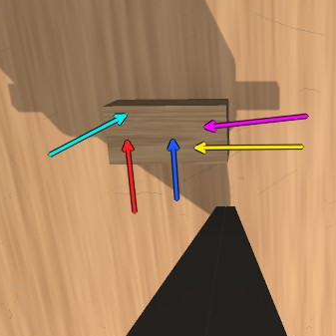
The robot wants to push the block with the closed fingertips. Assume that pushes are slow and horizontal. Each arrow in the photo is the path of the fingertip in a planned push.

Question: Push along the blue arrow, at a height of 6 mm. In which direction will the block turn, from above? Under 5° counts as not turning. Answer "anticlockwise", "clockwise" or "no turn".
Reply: no turn
